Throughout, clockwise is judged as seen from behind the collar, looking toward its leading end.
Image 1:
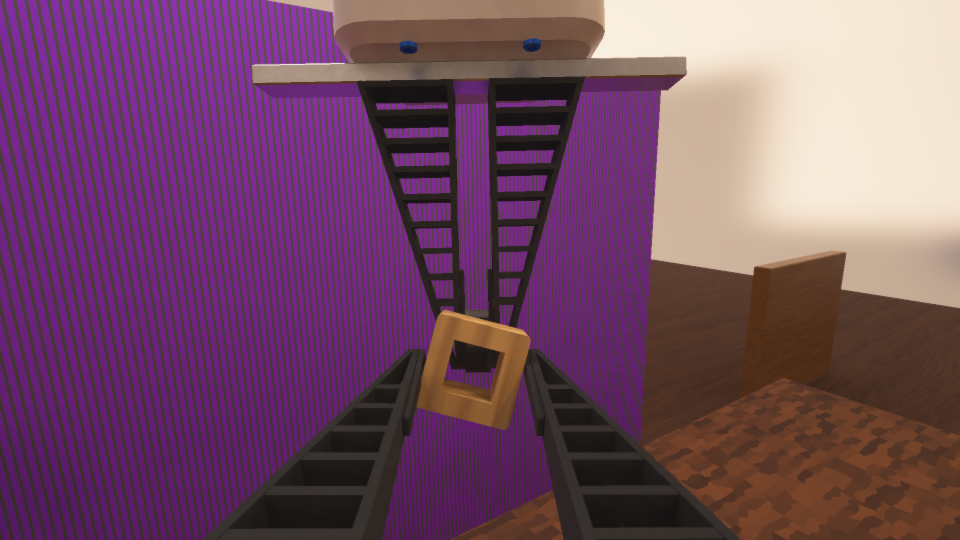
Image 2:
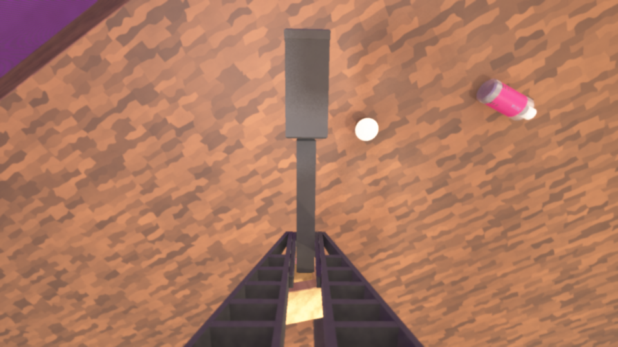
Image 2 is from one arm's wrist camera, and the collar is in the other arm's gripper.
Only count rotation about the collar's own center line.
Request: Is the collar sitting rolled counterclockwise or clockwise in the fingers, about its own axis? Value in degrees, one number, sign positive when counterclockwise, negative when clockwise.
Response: -14.3
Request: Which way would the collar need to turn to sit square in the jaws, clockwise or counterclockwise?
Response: Counterclockwise
